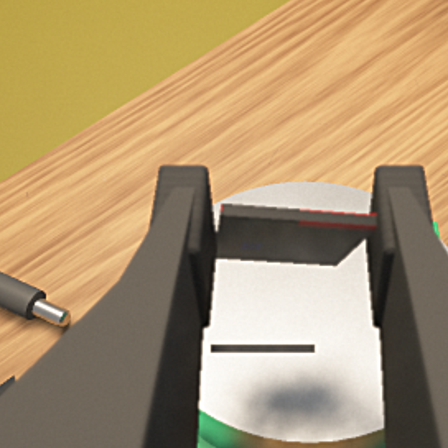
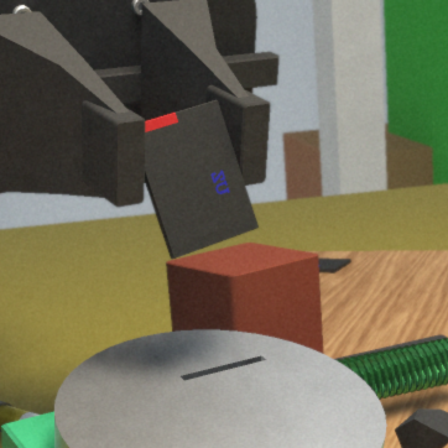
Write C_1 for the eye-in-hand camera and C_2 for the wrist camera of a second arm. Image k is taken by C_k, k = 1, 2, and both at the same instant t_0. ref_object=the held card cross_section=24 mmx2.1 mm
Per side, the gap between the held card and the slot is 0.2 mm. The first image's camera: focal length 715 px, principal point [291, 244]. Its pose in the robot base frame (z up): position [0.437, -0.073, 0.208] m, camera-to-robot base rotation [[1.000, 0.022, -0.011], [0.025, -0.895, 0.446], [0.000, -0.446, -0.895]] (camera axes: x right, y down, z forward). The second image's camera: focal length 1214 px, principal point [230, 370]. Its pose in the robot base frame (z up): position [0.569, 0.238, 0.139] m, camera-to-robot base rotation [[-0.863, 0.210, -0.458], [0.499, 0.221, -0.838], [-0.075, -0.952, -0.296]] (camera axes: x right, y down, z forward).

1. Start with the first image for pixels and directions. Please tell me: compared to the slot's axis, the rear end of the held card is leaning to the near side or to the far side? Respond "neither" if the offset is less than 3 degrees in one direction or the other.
Near side
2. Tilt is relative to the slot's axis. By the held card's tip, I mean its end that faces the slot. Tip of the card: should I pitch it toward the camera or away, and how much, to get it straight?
Toward, 29°
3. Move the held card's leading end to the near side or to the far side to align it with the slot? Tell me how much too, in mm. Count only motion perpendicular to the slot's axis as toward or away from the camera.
Far side, 1.8 mm
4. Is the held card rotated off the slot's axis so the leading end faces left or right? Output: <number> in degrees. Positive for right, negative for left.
-7
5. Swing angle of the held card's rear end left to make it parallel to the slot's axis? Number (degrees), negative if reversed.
+7
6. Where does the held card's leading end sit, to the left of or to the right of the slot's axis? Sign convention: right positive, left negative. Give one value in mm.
+3.5
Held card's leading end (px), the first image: [275, 257]
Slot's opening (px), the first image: [262, 347]
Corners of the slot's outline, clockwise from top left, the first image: [210, 343], [315, 343], [315, 352], [209, 352]
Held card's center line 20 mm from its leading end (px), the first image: [289, 233]
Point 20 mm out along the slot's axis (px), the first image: [259, 295]
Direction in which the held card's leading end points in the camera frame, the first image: [-0.14, 0.22, 0.97]
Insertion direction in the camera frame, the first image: [0.00, 0.66, 0.75]
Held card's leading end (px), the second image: [215, 243]
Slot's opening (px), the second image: [223, 367]
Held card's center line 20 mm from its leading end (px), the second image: [188, 162]
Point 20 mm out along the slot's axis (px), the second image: [228, 297]
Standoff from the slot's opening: 34.3 mm
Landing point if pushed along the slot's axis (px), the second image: [208, 368]
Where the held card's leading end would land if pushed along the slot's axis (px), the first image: [278, 353]
